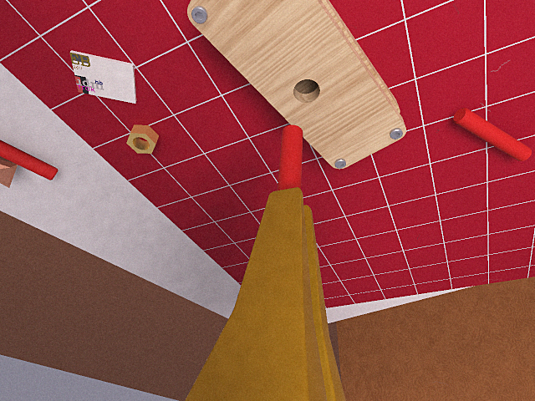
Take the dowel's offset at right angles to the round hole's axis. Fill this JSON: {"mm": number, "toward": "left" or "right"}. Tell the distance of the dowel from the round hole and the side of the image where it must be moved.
{"mm": 7, "toward": "right"}
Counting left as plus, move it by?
-7 mm
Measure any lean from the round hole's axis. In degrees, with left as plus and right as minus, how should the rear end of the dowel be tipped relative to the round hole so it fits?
-3°
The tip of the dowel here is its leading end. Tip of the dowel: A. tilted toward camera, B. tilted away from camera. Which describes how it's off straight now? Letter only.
A
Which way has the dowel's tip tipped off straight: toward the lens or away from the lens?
Toward the lens, by 5°.
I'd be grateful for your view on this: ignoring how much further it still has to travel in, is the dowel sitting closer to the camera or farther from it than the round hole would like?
farther
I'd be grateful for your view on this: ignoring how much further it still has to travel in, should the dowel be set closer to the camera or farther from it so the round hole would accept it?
closer
